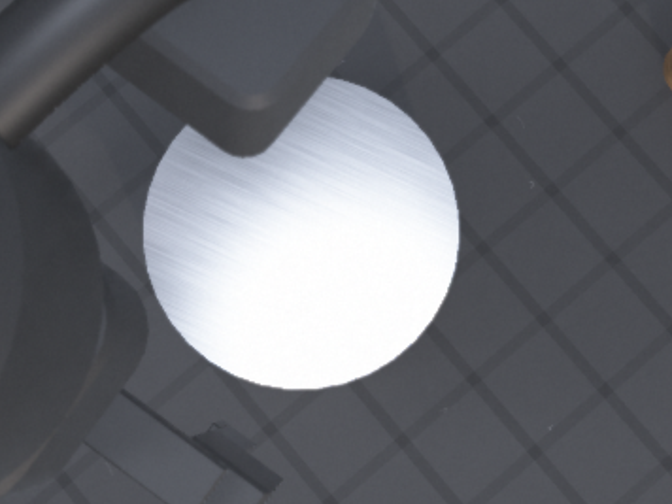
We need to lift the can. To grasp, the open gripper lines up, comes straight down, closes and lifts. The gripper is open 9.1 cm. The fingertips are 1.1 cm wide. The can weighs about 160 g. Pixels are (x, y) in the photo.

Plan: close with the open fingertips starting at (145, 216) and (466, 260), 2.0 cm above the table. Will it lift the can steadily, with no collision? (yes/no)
yes
